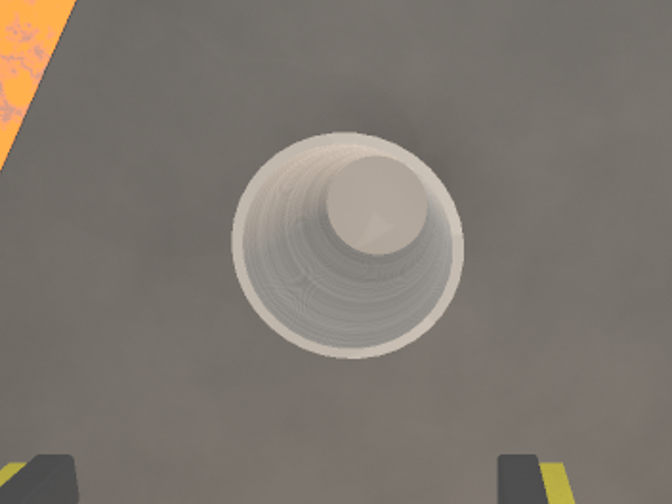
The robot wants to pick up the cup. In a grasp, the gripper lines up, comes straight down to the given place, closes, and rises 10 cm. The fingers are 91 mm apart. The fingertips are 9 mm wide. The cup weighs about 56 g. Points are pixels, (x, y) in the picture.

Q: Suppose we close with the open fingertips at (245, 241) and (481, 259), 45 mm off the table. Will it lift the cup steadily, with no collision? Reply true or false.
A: true
